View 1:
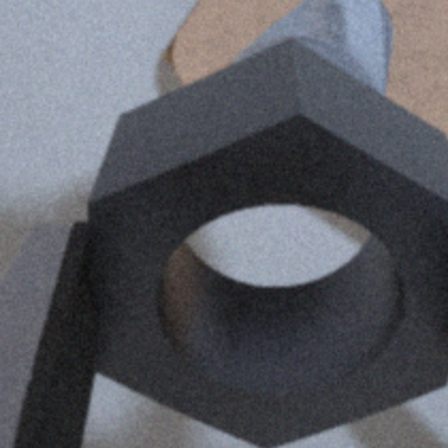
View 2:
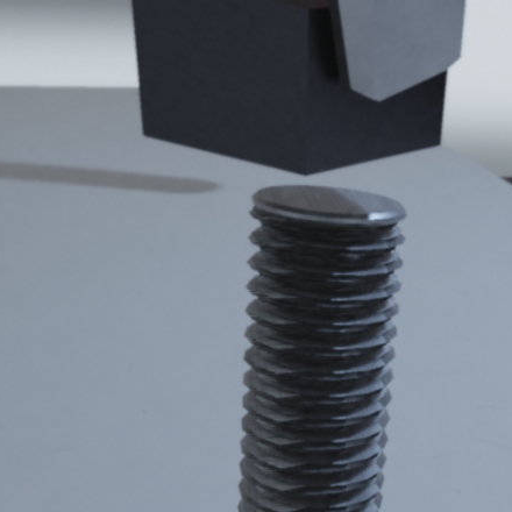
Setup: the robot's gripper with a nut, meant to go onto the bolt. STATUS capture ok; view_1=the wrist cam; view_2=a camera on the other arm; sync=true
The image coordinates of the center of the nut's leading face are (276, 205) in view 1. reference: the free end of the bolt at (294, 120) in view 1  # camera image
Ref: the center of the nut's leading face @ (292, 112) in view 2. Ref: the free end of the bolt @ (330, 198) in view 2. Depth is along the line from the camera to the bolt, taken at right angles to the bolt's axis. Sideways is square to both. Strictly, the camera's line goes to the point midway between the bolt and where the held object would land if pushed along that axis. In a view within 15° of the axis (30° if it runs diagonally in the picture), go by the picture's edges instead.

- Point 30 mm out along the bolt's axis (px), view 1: (241, 213)
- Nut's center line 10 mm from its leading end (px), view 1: (279, 261)
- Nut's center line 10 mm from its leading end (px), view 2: (293, 27)
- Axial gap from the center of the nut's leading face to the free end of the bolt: 11 mm
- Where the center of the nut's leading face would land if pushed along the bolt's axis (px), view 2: (288, 200)
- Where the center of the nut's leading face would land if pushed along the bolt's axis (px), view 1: (291, 174)

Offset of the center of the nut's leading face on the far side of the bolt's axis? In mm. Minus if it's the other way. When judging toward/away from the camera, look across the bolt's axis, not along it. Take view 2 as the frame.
-4

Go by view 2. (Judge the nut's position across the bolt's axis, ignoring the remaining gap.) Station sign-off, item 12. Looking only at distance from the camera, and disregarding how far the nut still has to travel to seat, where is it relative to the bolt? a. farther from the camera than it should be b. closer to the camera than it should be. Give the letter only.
b

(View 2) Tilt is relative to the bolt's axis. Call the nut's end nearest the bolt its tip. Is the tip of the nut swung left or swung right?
It's swung right.

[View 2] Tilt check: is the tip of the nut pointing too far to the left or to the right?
right

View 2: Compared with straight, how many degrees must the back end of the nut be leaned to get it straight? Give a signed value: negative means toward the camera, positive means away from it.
+15.1°

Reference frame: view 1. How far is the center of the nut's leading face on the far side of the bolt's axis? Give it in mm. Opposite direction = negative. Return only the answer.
6

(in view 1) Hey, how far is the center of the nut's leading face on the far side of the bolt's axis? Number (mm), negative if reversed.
6

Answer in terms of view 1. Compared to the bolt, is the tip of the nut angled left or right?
Left.

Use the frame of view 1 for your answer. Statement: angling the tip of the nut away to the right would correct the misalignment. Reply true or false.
true
